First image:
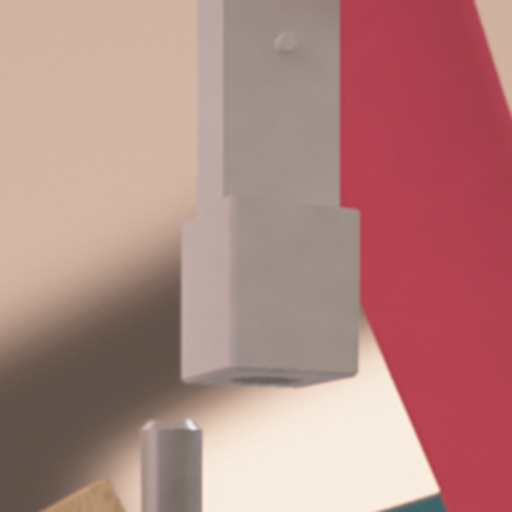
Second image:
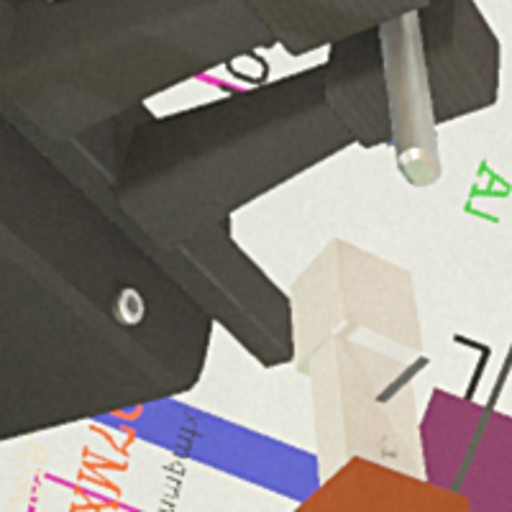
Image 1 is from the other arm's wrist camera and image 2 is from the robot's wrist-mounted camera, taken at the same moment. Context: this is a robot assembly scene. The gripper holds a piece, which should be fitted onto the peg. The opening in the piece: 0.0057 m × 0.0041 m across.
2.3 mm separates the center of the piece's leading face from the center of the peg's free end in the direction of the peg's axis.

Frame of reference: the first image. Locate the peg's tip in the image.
(171, 421)
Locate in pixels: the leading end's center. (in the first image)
(268, 380)
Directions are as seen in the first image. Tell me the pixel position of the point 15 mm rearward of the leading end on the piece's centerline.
(268, 177)
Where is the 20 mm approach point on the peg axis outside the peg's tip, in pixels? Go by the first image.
(170, 187)
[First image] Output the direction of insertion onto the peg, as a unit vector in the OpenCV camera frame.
[0.00, 1.00, 0.02]
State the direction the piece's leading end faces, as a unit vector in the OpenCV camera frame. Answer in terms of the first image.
[0.00, 1.00, 0.00]
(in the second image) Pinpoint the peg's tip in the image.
(419, 172)
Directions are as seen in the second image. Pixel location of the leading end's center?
(350, 278)
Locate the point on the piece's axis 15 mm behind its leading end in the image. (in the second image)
(362, 384)
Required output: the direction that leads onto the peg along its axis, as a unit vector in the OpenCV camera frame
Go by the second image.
[-0.05, -0.77, 0.64]
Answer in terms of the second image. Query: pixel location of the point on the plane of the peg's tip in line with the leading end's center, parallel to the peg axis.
(349, 264)
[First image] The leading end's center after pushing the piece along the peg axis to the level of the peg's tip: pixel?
(268, 411)
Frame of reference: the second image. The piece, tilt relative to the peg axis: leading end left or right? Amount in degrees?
left, 1°
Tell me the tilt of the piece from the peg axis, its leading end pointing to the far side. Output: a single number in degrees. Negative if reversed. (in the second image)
0
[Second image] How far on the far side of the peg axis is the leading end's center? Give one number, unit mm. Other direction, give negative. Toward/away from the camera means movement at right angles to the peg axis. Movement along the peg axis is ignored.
+11.8
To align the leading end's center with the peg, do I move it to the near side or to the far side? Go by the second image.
near side
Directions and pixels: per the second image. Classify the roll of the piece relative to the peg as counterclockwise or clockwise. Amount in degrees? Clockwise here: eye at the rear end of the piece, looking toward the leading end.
counterclockwise, 23°
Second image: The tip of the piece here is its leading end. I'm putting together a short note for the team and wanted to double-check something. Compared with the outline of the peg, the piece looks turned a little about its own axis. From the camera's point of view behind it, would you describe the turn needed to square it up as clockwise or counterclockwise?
Clockwise
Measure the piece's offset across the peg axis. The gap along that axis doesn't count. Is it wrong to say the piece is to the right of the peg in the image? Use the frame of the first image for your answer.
No
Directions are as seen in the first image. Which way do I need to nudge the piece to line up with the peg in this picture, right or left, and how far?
Left, 7.6 mm
